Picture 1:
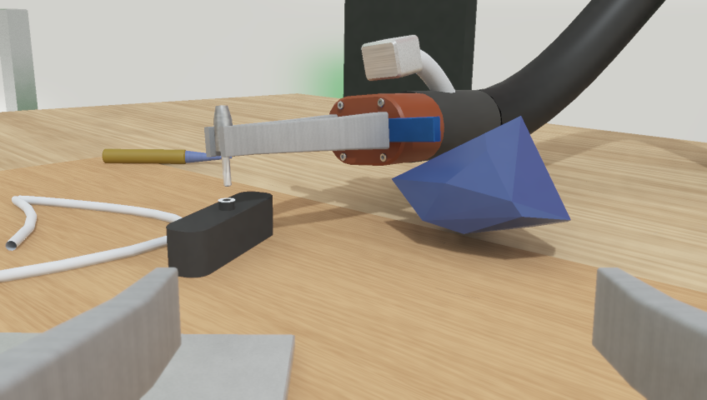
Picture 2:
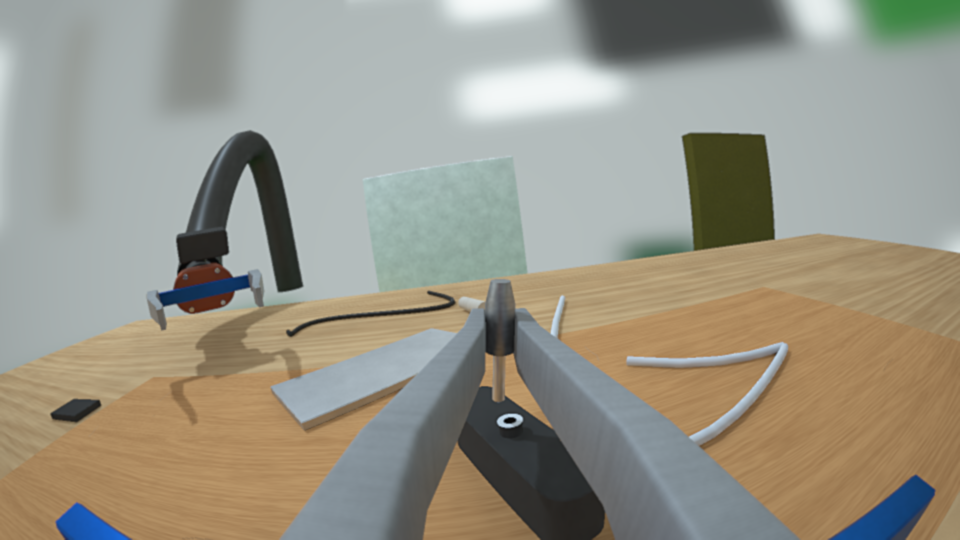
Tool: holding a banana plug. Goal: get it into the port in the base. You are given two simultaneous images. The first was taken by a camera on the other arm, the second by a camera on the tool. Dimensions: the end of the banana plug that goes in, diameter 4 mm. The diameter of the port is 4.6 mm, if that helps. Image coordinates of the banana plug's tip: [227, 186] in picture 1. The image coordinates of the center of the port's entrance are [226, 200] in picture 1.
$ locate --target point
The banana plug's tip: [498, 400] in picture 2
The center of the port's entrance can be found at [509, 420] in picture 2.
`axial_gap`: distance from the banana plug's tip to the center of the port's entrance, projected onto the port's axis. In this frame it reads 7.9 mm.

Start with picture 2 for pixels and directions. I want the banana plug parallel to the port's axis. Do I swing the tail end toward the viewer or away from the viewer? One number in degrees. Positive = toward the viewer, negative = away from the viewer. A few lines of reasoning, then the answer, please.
If it were straight, the banana plug would be seen about 61° from end-on
It's seen about 59° from end-on
Its tail end leans 61 - 59 = 2° toward the viewer, so its leading end points away from the viewer
=> -2

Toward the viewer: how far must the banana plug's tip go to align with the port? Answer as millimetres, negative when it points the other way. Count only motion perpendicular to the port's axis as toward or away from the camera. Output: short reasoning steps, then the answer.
Picture 2: leading end at [498, 400], port at [509, 420]
Picture 1: leading end at [227, 186], port at [226, 200]
Let g be the gap along the axis, d the offset away from picture 2's camera, and s the offset to the right in picture 2
s ≈ -2.9 mm
In picture 2 it looks 7.2 mm out along the axis: 0.85 g + 0.53 d + 0.01 s = 7.2
In picture 1 it looks 0.7 mm across the axis (right is positive): -0.83 d - 0.56 s = 0.7
Solving: g = 7.8 mm, d = 1.1 mm
=> 1.1

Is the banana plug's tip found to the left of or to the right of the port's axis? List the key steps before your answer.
Leading end at [498, 400], port at [509, 420]
Gap along the axis ≈ 7.9 mm
Pushed straight in, it lands at [501, 420]
Its miss has a component of 8.7 px to the left
Scale that way ≈ 2.99 px/mm
Offset = 8.7 / 2.99 = 2.9 mm
=> left

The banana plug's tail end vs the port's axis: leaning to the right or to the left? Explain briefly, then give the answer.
Leading end at [498, 400]
30 mm back along its center line: [500, 313]
If it were straight, that would be at [486, 313]
The difference has a component of 13.0 px to the right
At about 3.31 px/mm, that's 13.0 / 3.31 = 3.9 mm
Its tail end leans asin(3.9 / 30) = 7° that way, so its leading end points to the left
=> right
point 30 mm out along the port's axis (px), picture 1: [224, 141]
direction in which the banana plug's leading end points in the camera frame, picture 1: [0.05, 0.99, 0.13]
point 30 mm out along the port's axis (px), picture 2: [499, 337]
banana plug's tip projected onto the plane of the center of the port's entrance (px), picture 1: [228, 201]
